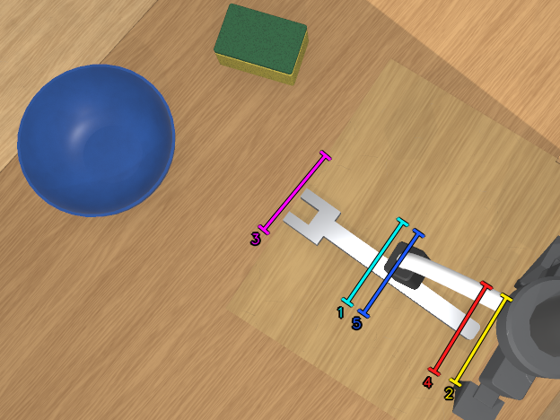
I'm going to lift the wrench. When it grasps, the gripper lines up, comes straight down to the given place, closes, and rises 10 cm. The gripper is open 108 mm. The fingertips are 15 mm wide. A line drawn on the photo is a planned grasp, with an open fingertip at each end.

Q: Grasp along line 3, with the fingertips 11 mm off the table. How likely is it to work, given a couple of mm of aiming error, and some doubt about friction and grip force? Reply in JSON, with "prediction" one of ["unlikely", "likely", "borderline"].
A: {"prediction": "unlikely"}
